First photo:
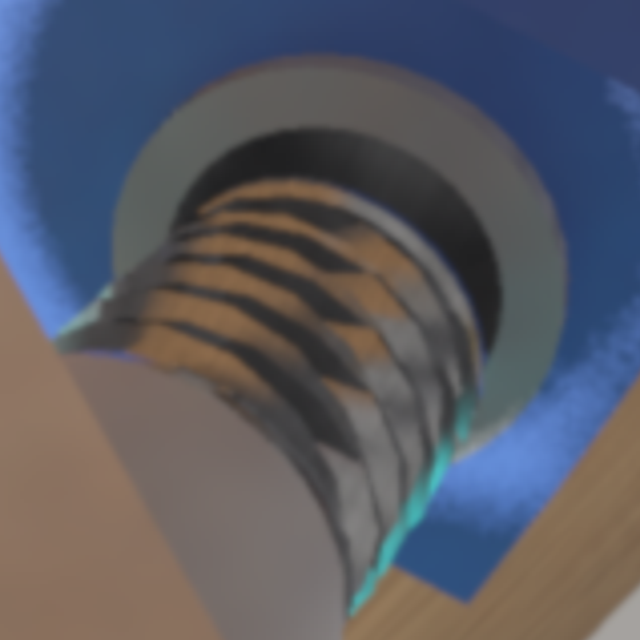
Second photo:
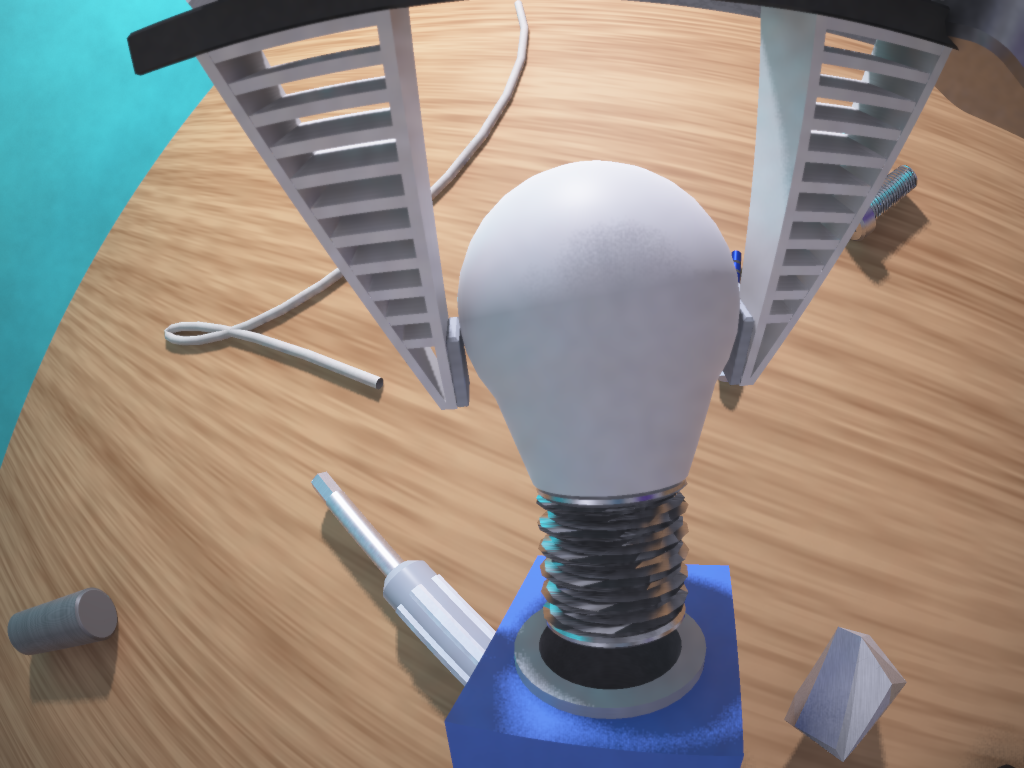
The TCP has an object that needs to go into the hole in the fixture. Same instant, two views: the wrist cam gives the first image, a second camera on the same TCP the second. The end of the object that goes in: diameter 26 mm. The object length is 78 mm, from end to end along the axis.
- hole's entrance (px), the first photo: (330,288)
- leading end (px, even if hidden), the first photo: (322,333)
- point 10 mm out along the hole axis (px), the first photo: (294,357)
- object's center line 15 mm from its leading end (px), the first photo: (227,446)
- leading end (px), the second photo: (615,616)
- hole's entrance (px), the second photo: (610,642)
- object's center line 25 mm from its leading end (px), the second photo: (610,482)
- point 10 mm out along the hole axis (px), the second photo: (612,598)
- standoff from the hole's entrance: 7.0 mm
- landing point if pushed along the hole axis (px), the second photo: (614,645)
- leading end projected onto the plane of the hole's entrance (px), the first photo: (345,286)
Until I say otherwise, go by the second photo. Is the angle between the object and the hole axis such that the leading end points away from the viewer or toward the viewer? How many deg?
toward, 8.1°
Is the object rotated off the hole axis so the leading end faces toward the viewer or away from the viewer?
toward
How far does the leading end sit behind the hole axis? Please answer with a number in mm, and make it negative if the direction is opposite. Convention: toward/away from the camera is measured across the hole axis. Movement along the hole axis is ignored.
-1.1
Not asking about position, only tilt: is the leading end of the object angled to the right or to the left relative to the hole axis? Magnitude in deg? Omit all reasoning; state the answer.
right, 3.0°
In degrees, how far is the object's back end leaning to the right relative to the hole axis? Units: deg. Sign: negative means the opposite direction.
-3.0
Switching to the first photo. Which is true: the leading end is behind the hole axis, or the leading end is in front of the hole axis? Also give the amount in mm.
in front, 0.8 mm
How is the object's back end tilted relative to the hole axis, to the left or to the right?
left
